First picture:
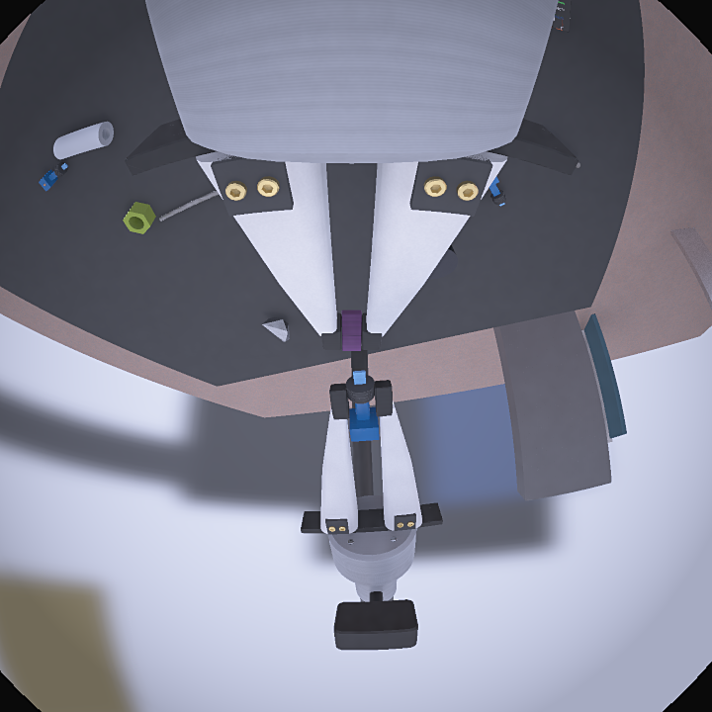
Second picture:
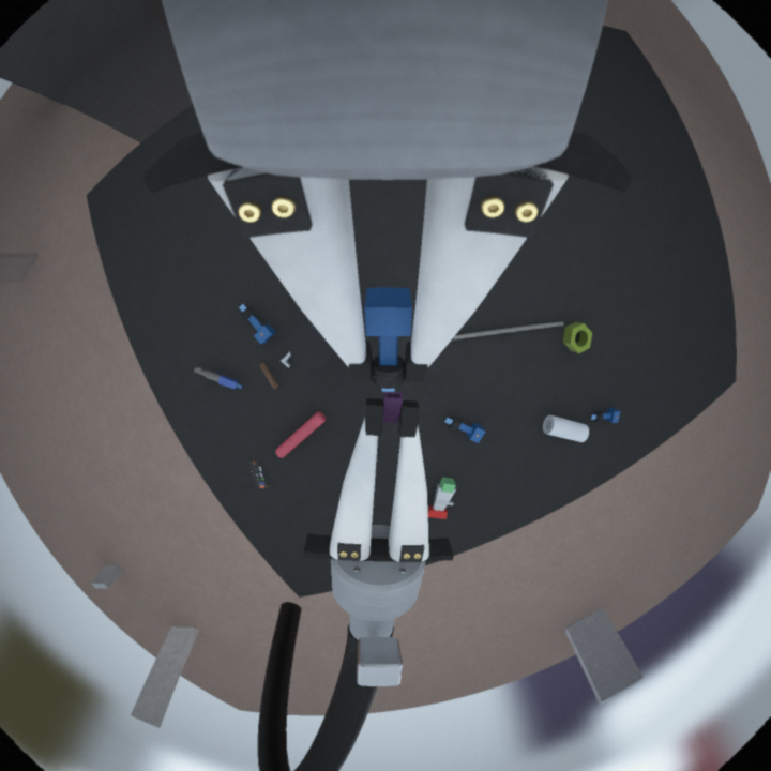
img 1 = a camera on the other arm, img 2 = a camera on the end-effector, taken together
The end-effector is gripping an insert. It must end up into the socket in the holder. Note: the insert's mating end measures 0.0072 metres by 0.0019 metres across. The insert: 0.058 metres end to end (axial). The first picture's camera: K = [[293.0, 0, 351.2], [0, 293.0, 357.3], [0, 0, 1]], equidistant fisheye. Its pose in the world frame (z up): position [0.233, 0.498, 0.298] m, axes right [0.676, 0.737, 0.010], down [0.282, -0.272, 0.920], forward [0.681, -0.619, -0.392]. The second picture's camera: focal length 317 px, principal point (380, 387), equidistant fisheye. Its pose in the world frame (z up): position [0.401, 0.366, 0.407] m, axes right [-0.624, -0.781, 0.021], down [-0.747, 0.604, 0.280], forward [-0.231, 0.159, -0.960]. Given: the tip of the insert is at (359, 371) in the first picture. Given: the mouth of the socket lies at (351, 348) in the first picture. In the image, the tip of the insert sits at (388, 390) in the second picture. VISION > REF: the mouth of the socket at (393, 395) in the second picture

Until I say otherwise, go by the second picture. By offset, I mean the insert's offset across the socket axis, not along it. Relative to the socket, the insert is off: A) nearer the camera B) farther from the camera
A

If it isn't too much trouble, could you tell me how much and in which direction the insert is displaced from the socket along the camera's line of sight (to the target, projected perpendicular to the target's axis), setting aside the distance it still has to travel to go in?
7.6 mm toward the camera

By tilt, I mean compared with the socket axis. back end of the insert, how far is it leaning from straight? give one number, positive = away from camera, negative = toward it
+2°

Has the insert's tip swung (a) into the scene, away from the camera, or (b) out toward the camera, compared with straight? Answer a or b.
b

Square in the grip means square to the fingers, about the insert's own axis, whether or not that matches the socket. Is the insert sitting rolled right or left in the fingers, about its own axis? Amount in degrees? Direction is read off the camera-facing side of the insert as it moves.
Unclear from this view: probably between 5° left and 23° right. I'd look again from closer, or from another side.

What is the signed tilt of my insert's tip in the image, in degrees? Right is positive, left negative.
5°

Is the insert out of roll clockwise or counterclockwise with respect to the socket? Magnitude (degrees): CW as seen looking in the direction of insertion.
Can't tell exactly from this view: probably between 20° clockwise and 8° counterclockwise. A closer look or another angle would help.
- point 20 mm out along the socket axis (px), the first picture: (351, 374)
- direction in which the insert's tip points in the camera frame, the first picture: [-0.09, -0.78, -0.63]
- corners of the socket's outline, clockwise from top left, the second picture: (386, 393), (400, 394), (400, 397), (386, 397)
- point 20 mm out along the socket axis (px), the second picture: (397, 371)
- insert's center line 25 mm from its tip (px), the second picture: (388, 355)
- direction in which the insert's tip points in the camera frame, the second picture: [0.01, 0.72, 0.70]
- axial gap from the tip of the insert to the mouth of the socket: 12.0 mm
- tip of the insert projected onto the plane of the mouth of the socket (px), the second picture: (386, 404)
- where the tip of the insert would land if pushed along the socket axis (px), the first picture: (359, 355)

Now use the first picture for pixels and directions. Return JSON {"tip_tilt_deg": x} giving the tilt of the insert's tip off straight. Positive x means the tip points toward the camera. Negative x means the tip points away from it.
{"tip_tilt_deg": 3}

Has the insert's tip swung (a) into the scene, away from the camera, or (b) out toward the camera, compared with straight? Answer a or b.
b
